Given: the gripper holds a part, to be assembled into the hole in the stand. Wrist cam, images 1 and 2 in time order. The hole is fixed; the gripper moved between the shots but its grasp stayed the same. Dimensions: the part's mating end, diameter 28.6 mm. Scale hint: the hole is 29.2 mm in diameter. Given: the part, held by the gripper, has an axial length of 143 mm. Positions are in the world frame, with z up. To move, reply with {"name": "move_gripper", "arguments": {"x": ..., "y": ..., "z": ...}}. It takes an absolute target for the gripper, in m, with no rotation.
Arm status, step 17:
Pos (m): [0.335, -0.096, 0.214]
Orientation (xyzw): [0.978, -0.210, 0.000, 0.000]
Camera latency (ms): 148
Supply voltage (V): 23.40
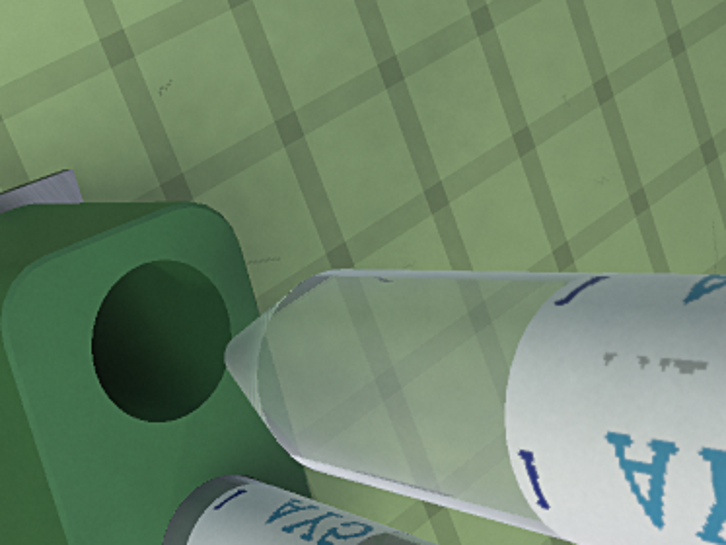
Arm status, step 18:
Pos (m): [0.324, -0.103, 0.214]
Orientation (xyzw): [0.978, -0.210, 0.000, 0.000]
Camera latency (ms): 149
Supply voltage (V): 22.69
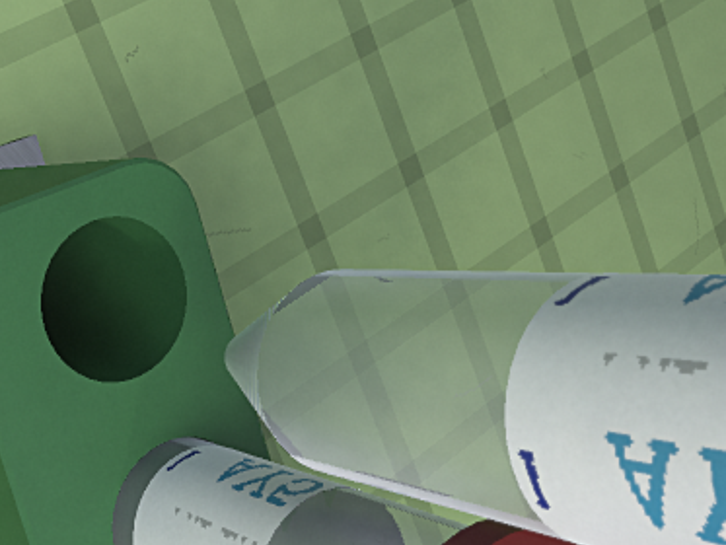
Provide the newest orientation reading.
[0.978, -0.210, 0.000, 0.000]
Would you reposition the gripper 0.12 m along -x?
{"name": "move_gripper", "arguments": {"x": 0.204, "y": -0.103, "z": 0.214}}
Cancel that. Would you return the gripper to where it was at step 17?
{"name": "move_gripper", "arguments": {"x": 0.335, "y": -0.096, "z": 0.214}}
